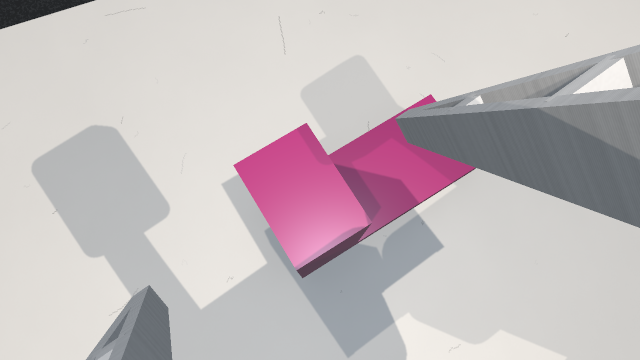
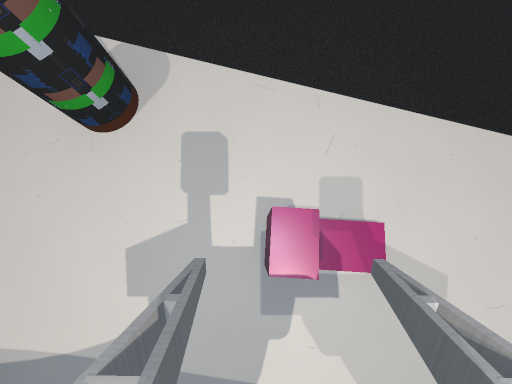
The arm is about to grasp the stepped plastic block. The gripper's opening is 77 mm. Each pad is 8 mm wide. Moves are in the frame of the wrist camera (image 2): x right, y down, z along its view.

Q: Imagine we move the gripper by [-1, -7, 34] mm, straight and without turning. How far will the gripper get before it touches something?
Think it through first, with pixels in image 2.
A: Path of the gripper's tip: [288, 265] to [279, 236]
Height above the table: 118 mm to 86 mm
Nothing is in the way.
Answer: All the way

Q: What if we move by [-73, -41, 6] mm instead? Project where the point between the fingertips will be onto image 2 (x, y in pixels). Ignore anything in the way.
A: [136, 178]

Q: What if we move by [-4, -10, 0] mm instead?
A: [280, 243]

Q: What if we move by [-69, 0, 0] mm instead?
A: [139, 265]

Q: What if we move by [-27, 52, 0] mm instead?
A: [229, 378]

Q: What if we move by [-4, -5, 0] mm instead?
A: [281, 253]

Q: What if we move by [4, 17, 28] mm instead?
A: [288, 279]

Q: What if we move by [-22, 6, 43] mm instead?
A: [245, 253]

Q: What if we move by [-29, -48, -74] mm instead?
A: [167, 98]
